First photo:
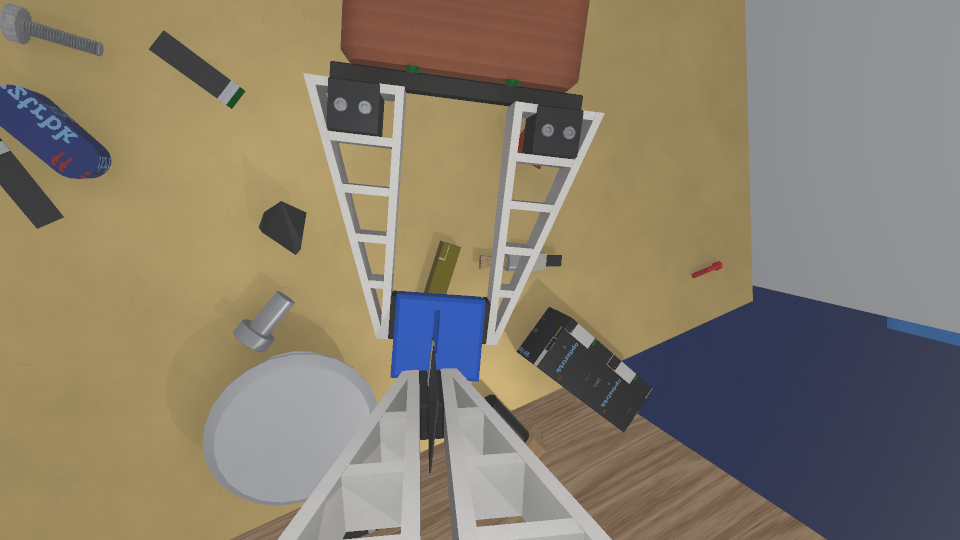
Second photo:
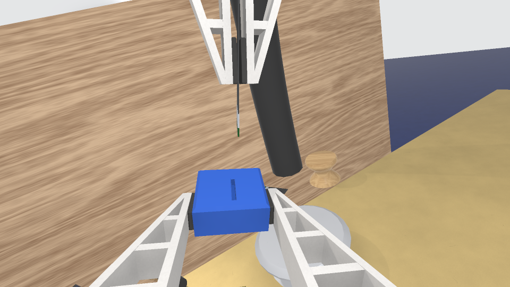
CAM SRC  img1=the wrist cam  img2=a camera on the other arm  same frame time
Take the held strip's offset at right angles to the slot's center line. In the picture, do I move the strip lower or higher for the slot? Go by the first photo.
Move it higher in the picture.

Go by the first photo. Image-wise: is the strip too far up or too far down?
Too far down

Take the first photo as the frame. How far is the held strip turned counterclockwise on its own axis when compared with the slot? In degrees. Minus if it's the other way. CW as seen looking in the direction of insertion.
-1.6

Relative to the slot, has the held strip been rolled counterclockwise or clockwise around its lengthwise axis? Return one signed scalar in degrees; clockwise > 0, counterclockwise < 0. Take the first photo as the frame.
1.6

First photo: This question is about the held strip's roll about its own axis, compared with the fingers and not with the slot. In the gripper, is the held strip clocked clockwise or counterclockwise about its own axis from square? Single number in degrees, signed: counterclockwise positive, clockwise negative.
-7.1

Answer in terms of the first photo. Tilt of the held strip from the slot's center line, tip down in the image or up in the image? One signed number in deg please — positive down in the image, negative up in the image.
-2.6

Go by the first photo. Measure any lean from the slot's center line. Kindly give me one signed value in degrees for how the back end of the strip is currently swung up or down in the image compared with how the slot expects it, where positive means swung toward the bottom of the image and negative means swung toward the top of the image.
+2.6°
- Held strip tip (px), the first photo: (430, 361)
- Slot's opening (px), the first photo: (435, 331)
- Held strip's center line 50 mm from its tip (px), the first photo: (433, 429)
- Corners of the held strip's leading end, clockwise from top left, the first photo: (431, 337), (433, 337), (428, 384), (426, 384)
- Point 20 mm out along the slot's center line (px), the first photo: (437, 342)
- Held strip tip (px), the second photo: (237, 130)
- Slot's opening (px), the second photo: (233, 188)
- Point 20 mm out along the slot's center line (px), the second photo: (233, 153)
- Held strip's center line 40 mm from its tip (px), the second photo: (237, 32)
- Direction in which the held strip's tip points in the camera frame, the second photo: [-0.03, 0.91, 0.42]
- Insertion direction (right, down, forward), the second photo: [-0.03, 0.89, 0.46]
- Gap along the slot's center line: 29.3 mm
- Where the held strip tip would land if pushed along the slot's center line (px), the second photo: (238, 183)
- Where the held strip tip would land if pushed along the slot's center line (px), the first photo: (428, 342)

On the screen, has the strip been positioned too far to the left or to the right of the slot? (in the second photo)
It has been positioned too far to the right.

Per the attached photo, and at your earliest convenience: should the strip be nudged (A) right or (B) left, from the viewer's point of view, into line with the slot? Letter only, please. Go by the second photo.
B
